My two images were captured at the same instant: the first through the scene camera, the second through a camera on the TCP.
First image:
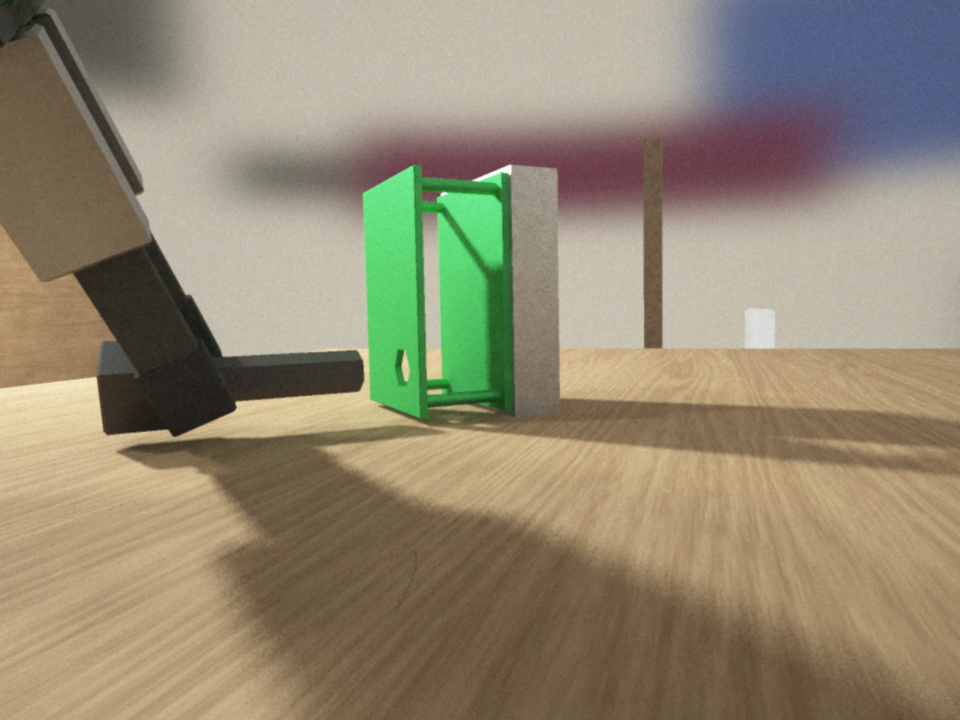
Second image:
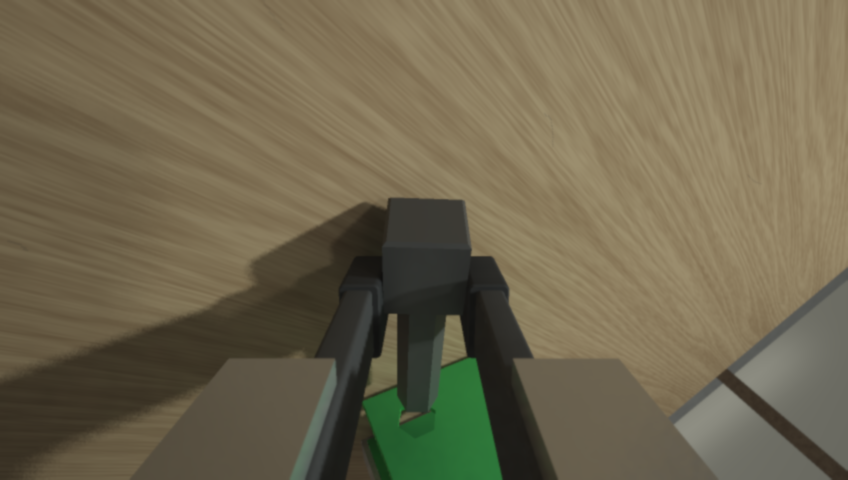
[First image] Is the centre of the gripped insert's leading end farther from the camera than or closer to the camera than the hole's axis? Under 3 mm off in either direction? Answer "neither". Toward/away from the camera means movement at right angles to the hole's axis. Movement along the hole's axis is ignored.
neither
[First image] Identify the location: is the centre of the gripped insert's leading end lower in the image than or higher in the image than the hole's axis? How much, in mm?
0.2 mm higher
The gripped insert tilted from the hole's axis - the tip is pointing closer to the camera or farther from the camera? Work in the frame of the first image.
Closer
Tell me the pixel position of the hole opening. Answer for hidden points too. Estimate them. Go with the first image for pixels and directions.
(401, 368)
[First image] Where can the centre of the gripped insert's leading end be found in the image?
(360, 370)
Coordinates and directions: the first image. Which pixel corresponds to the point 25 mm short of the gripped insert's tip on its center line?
(292, 375)
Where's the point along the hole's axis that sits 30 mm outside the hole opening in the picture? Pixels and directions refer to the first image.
(325, 373)
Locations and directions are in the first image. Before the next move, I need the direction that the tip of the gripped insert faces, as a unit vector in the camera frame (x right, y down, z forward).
[0.91, -0.06, 0.41]
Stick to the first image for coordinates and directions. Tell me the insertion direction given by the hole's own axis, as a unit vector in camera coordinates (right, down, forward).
[0.90, -0.05, 0.44]
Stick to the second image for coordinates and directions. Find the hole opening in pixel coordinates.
(417, 418)
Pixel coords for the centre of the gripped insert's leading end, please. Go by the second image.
(417, 397)
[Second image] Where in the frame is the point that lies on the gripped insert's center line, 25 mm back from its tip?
(419, 358)
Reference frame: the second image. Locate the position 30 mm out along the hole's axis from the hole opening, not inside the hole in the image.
(417, 377)
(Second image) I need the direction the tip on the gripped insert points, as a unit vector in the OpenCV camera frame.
[-0.04, 0.79, 0.62]
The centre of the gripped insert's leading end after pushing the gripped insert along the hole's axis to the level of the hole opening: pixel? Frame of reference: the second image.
(416, 418)
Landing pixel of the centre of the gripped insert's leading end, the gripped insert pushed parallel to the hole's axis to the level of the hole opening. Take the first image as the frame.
(402, 368)
